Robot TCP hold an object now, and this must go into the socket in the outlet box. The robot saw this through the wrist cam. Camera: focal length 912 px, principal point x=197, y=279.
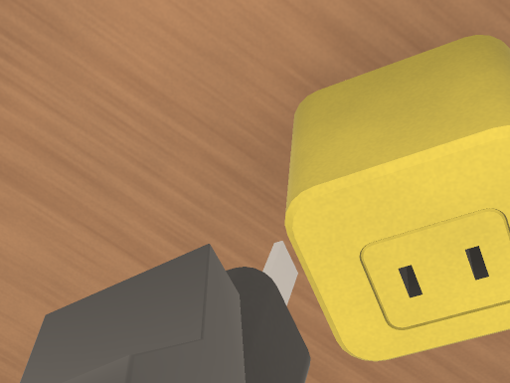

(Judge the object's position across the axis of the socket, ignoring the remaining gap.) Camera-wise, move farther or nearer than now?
Farther
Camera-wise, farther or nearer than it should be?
Nearer
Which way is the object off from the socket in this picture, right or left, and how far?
Left, 33.1 mm
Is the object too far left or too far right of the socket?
left
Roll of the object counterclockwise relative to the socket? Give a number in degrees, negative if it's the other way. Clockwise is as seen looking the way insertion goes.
+2
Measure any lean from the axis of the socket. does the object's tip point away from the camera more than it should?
yes
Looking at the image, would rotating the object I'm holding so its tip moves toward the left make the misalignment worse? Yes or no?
No
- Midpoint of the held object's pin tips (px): x=251, y=266
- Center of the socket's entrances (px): x=443, y=272
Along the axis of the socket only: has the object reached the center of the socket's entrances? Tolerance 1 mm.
No
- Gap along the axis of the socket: 23.5 mm
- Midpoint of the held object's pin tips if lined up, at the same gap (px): x=456, y=352
